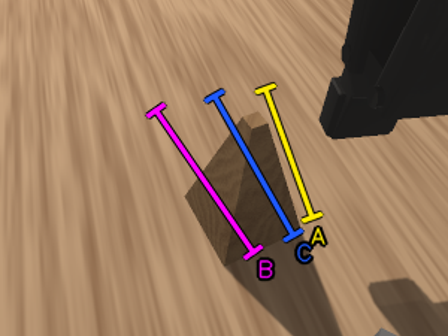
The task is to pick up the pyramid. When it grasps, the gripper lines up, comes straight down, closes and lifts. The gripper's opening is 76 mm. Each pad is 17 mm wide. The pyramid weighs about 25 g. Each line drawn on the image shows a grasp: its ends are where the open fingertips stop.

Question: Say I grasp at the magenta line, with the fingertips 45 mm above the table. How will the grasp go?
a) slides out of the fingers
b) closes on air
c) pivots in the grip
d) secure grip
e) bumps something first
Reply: b
